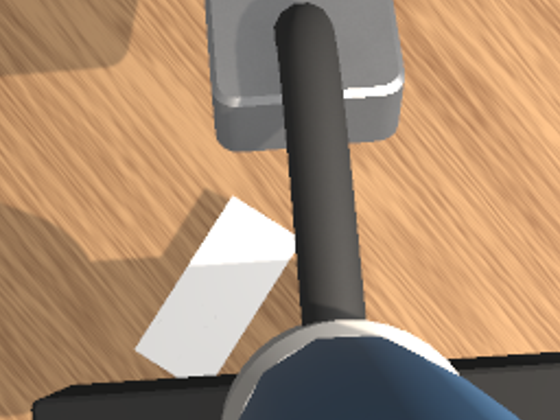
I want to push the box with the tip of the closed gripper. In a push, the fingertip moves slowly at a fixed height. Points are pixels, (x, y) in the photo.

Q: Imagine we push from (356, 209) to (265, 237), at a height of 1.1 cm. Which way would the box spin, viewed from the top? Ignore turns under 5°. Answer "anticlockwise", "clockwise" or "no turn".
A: anticlockwise
